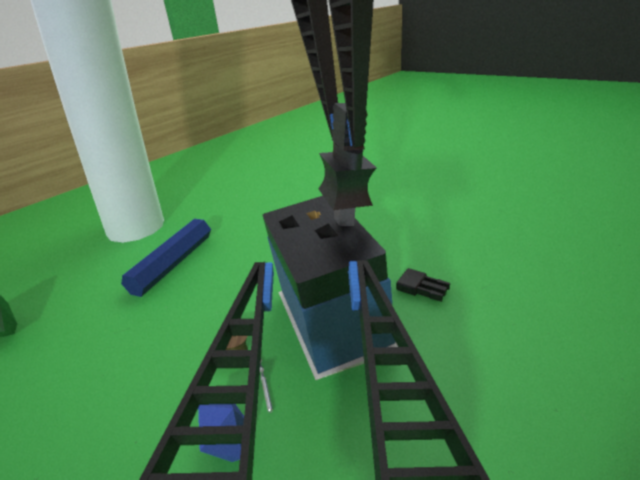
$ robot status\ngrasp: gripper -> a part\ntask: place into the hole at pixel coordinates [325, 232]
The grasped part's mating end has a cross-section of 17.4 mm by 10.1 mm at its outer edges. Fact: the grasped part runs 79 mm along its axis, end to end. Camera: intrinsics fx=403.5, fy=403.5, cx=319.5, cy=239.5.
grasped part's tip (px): (343, 221)
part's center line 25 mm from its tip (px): (345, 188)
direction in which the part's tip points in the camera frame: [-0.02, 0.86, 0.52]
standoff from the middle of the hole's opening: 1.9 mm
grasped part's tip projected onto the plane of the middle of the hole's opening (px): (343, 223)

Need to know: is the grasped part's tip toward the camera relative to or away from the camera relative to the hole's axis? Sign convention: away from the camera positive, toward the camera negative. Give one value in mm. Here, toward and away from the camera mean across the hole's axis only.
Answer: 7.5

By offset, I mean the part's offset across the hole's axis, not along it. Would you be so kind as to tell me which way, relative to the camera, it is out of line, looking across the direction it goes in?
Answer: Away from the camera

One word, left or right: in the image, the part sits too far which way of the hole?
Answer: right

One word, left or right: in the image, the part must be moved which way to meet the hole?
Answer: left

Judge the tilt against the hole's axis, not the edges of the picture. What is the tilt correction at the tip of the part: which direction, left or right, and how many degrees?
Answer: Right, 10°
